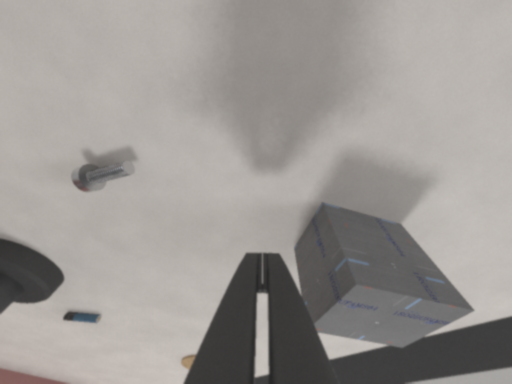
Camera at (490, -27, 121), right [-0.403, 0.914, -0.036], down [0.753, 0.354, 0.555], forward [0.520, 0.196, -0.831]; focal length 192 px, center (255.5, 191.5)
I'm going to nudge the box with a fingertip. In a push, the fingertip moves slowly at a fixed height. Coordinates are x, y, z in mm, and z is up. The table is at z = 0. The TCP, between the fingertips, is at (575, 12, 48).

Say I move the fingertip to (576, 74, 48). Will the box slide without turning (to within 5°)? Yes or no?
Yes
